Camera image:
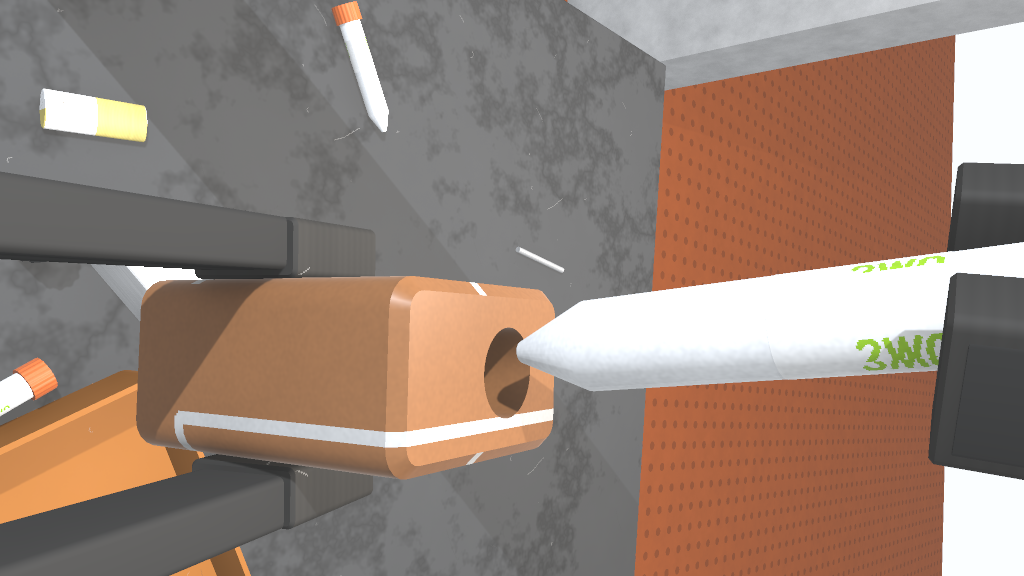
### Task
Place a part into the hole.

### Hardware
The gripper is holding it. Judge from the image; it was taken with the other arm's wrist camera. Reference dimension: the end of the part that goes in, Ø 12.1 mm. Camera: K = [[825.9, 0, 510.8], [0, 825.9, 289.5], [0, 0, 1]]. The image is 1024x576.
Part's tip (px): (522, 352)
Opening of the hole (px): (508, 372)
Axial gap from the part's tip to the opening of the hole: 3.6 mm
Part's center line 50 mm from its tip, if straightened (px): (917, 366)
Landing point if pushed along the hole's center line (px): (500, 351)
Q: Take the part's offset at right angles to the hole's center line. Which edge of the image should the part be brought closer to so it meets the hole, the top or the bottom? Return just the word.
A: bottom
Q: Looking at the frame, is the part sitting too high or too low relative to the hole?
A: Too high
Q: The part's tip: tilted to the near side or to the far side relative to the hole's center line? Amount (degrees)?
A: Far side, 5°
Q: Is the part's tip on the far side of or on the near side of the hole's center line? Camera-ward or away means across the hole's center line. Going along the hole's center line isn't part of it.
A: Near side
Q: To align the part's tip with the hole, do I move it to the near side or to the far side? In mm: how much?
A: Far side, 2.3 mm
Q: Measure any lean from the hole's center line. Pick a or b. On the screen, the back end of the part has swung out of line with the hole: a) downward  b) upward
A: b
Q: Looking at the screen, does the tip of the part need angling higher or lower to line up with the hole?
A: Higher
